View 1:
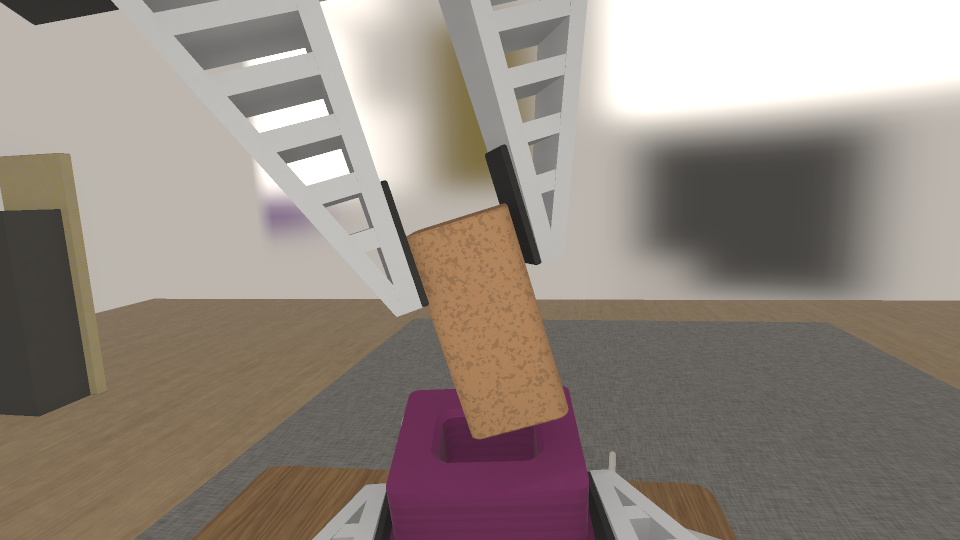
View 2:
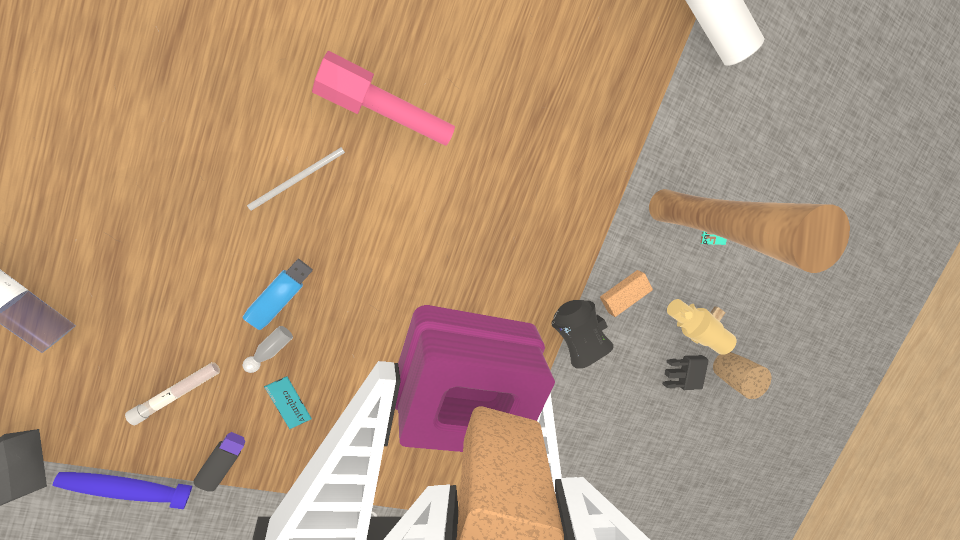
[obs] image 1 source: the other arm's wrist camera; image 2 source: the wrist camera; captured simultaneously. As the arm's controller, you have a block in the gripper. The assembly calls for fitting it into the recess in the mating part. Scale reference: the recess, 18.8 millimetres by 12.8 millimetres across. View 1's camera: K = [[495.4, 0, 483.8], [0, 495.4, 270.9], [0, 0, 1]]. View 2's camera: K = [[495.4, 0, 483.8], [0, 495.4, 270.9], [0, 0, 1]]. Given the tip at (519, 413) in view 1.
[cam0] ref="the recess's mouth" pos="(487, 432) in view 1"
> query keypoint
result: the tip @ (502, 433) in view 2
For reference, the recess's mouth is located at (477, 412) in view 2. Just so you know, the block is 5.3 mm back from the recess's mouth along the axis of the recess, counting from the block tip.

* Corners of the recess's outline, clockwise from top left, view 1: (443, 412), (533, 409), (538, 455), (436, 458)
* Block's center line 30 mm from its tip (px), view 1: (471, 264)
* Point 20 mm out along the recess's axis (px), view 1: (481, 344)
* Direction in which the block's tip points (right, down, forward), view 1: [0.30, 0.94, 0.16]
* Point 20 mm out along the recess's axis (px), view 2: (491, 475)
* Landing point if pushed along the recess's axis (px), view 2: (498, 418)
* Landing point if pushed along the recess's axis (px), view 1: (520, 436)
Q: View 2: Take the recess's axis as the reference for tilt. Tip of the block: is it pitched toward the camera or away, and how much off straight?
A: Away, 17.9°
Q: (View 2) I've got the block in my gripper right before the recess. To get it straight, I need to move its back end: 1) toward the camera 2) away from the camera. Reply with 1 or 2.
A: 2
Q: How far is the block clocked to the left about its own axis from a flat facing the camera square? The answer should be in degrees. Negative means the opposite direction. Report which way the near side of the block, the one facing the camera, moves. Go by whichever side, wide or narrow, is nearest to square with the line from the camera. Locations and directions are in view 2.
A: -19.9
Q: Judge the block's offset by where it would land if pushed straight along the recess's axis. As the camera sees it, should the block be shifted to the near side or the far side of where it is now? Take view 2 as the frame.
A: the near side
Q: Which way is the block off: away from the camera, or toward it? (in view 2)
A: away
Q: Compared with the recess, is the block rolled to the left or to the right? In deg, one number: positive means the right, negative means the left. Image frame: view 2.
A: -0.7
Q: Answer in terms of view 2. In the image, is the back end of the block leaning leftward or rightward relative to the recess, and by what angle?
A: Leftward, 6.8°
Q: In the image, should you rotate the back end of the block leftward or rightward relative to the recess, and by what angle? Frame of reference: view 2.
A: Rightward, 6.8°
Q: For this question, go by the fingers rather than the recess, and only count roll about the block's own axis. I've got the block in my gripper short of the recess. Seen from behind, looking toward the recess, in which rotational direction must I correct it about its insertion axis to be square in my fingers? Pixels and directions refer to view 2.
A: Counter-clockwise
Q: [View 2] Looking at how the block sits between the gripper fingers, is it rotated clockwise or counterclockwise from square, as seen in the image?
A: Clockwise
